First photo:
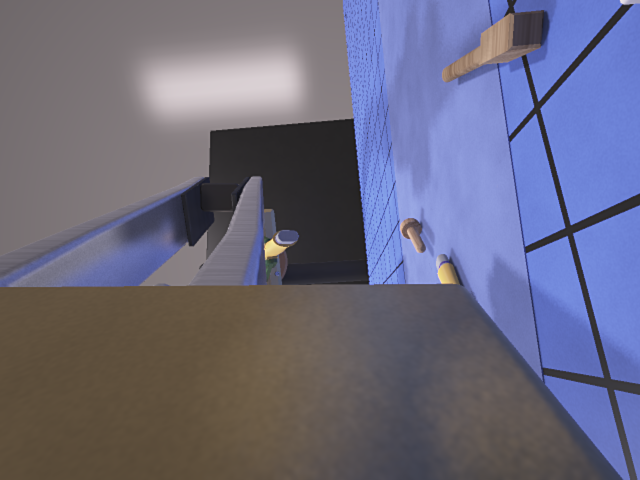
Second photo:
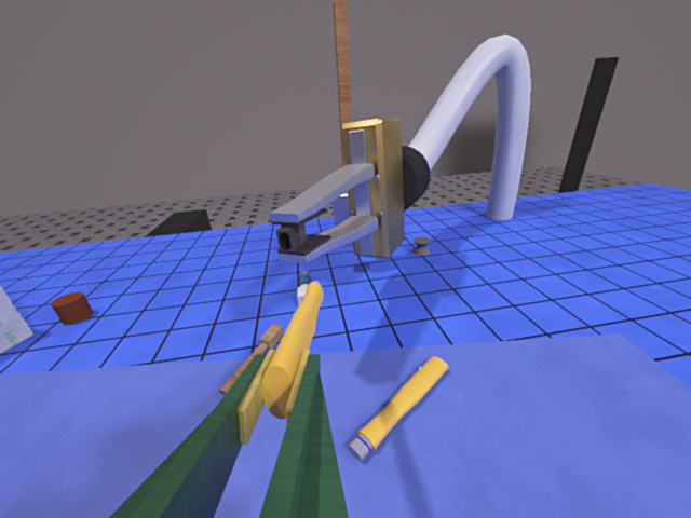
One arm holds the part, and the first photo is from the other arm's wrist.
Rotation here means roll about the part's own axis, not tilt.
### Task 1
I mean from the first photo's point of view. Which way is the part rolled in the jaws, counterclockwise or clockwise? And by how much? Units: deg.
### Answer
clockwise, 6 deg
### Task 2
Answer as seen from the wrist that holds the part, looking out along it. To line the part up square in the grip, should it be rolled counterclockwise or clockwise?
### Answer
clockwise
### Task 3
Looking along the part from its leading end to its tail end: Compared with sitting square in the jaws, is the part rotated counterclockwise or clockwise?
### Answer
clockwise
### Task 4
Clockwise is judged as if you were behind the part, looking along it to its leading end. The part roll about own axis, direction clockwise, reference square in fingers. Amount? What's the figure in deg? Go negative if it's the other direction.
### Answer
-6
